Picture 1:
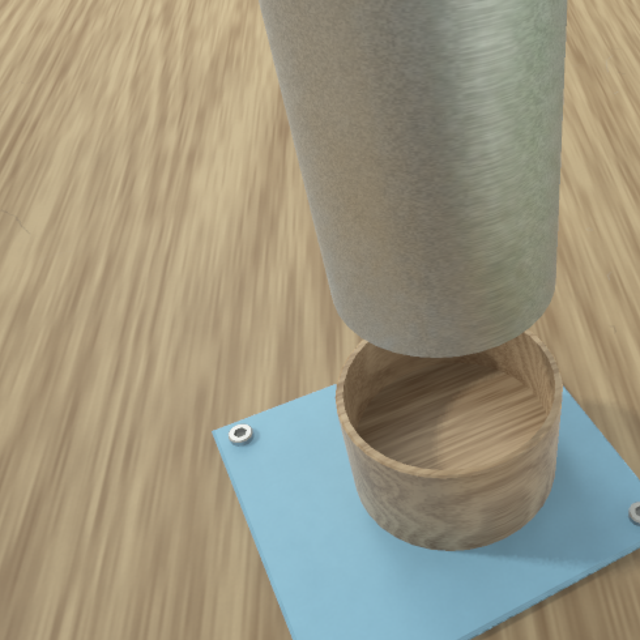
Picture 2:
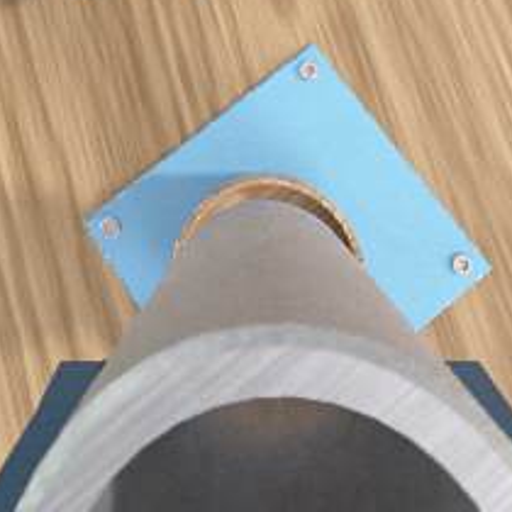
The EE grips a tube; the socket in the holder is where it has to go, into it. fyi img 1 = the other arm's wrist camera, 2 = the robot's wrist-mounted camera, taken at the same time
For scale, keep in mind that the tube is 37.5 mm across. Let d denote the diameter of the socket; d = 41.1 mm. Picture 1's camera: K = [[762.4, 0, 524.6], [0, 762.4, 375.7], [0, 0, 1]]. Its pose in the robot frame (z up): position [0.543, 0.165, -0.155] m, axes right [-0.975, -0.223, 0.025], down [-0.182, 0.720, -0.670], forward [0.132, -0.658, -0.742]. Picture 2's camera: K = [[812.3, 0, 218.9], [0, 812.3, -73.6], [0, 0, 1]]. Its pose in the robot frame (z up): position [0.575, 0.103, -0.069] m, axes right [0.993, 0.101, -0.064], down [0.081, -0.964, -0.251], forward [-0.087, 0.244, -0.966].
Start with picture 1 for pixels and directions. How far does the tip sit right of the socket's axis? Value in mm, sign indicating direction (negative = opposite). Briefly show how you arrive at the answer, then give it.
Tip at (444, 277), socket at (450, 383)
Gap along the axis ≈ 27.1 mm
Pushed straight in, it lands at (452, 384)
Its miss has a component of 2.0 px right
Scale that way ≈ 5.17 px/mm
Offset = 2.0 / 5.17 = 0.4 mm
=> 0.4
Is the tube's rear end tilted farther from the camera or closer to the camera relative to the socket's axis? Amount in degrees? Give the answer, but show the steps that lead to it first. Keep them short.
Tip at (444, 277)
30 mm back along its center line: (428, 111)
If it were straight, that would be at (433, 111)
The difference has a component of 0.7 px farther from the camera
At about 3.67 px/mm, that's 0.7 / 3.67 = 0.2 mm
Its rear end leans asin(0.2 / 30) = 0° that way
=> 0°
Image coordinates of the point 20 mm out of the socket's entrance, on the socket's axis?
(444, 307)
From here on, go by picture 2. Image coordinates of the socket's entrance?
(267, 279)
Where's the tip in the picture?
(264, 302)
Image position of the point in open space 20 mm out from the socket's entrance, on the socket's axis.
(266, 296)
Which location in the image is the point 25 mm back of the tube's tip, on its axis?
(266, 332)
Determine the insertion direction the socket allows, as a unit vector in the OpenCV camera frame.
[0.06, 0.25, 0.97]
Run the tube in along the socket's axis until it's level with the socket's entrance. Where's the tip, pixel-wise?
(265, 278)
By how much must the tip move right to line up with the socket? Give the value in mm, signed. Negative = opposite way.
0.4
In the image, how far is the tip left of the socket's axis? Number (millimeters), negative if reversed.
0.4
